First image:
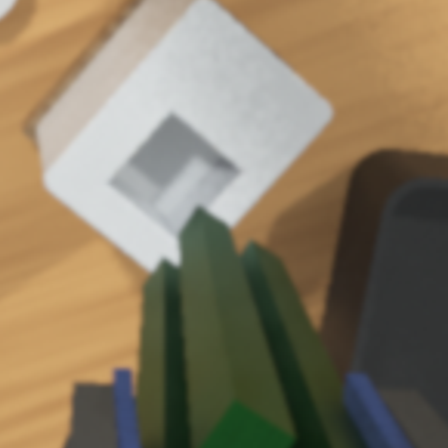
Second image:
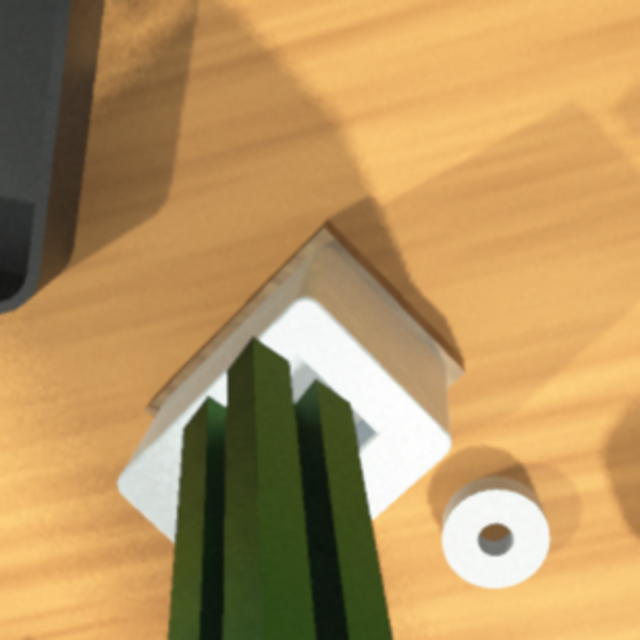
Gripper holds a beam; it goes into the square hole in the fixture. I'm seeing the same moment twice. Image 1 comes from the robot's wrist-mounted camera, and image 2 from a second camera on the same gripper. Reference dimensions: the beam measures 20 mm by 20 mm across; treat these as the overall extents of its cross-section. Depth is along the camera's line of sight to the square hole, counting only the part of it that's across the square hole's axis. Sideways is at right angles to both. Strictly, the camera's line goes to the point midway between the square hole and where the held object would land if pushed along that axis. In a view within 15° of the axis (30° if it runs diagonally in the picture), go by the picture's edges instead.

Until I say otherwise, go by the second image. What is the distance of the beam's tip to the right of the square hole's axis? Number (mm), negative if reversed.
-6
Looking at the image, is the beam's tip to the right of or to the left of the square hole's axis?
left
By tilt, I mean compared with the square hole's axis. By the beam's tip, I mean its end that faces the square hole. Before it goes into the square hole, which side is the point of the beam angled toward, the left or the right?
It's angled toward the left.
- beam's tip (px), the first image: x=211, y=271
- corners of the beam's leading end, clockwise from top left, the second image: x=253, y=335, x=351, y=402, x=279, y=489, x=182, y=428
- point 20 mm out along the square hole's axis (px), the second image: x=287, y=467
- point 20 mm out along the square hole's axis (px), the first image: x=189, y=204
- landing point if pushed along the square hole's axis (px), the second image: x=282, y=369
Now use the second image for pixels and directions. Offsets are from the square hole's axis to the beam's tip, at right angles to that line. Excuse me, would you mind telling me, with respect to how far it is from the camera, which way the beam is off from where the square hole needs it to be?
Too near the camera
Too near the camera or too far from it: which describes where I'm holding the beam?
Too near the camera.
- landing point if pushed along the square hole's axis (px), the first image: x=189, y=229
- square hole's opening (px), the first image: x=175, y=178
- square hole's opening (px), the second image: x=297, y=431
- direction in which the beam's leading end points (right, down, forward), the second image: [-0.02, -0.52, 0.86]
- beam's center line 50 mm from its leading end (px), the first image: x=224, y=340
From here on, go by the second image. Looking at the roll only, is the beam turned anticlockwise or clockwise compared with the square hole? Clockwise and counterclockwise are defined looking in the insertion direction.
anticlockwise
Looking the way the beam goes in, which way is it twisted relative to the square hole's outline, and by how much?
Counterclockwise, 8°
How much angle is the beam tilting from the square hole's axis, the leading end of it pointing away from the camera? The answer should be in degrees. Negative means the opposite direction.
-5
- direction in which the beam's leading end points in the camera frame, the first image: [0.07, -0.17, 0.98]
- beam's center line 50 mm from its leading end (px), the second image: x=274, y=573
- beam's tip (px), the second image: x=266, y=415
